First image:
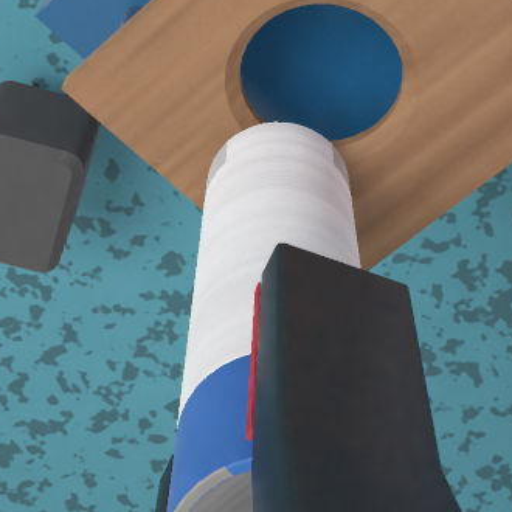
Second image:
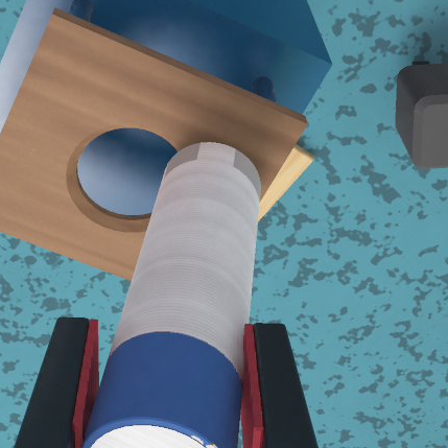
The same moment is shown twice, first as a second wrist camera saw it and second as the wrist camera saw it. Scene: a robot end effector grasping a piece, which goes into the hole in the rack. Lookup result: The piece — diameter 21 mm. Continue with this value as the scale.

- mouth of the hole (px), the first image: x=321, y=84
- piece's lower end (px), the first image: x=278, y=186
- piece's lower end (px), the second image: x=211, y=183
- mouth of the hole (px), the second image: x=130, y=179
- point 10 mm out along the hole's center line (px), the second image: x=126, y=207
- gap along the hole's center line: 1.4 mm
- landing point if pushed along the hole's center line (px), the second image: x=211, y=180
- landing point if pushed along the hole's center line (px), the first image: x=278, y=181
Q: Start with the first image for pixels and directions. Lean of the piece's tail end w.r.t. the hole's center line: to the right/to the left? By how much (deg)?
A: right, 2°
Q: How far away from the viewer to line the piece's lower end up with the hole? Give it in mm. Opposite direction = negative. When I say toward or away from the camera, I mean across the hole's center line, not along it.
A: -16.8
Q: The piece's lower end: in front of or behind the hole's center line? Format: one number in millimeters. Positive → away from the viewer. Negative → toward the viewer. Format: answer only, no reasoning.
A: 16.8
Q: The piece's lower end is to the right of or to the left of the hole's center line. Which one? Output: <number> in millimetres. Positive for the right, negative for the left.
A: -5.5
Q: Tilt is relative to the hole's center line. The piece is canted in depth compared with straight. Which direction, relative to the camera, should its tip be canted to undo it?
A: Toward the camera
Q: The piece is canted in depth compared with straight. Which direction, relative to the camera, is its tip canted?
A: Away from the camera
